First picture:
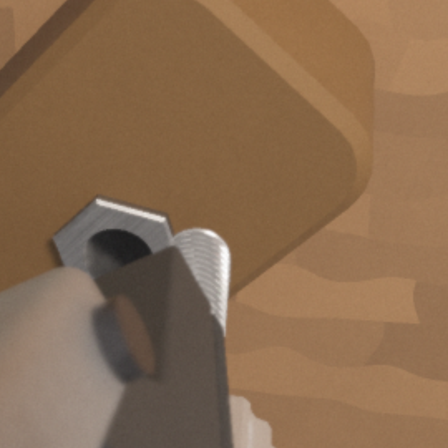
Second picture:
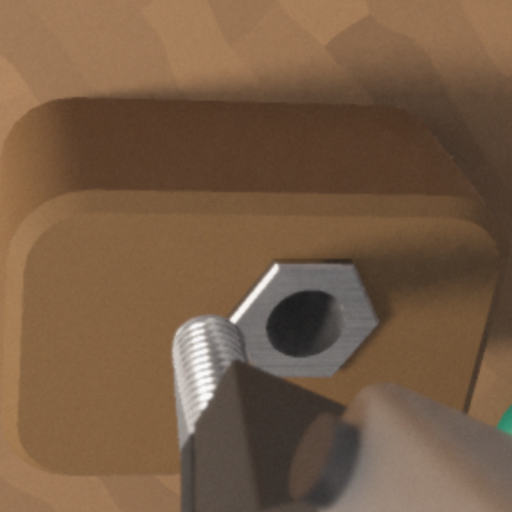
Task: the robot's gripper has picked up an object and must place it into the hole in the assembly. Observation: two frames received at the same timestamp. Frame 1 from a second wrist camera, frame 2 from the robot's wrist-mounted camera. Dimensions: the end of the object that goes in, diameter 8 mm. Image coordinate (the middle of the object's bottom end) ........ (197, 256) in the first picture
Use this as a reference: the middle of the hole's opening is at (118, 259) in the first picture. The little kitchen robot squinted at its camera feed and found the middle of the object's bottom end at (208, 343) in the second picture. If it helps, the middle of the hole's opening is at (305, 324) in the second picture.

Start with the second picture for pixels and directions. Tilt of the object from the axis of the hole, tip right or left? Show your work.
Tip at (208, 343)
10 mm back along its center line: (215, 398)
If it were straight, that would be at (225, 398)
The difference has a component of 9.5 px left
At about 9.92 px/mm, that's 9.5 / 9.92 = 1.0 mm
Its rear end leans asin(1.0 / 10) = 6° that way, so its tip points right
Answer: right
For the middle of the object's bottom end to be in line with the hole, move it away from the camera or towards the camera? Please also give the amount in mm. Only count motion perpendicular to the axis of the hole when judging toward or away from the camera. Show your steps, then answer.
The second picture: tip at (208, 343), hole at (305, 324)
The first picture: tip at (197, 256), hole at (118, 259)
Let g be the gap along the axis, d the offset away from the second picture's camera, and s the offset to the right in the second picture
s ≈ -10.9 mm
In the second picture it looks -2.1 mm out along the axis: 0.59 g + 0.8 d + 0.05 s = -2.1
In the first picture it looks 8.7 mm across the axis (right is positive): -1.0 d - 0.03 s = 8.7
Solving: g = 8.7 mm, d = -8.4 mm
Answer: away, 8.4 mm
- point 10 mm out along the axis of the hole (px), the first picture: (102, 305)
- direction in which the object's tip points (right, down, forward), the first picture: [0.14, -0.44, 0.89]
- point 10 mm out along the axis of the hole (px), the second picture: (327, 374)
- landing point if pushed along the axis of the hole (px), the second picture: (195, 300)
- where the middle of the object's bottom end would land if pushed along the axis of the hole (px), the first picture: (206, 216)
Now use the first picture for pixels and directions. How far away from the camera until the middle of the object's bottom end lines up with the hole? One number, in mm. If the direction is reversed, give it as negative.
10.2
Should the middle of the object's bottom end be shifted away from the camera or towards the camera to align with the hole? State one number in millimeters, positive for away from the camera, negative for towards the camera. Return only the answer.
10.2
